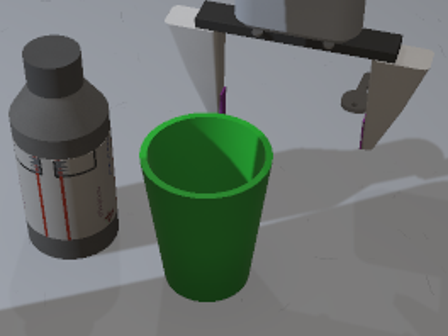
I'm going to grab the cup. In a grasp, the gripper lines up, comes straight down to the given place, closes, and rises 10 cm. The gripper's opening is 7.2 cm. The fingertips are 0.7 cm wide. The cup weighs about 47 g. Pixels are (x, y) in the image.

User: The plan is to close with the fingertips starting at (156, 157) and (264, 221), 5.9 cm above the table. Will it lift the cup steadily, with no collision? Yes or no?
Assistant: Yes
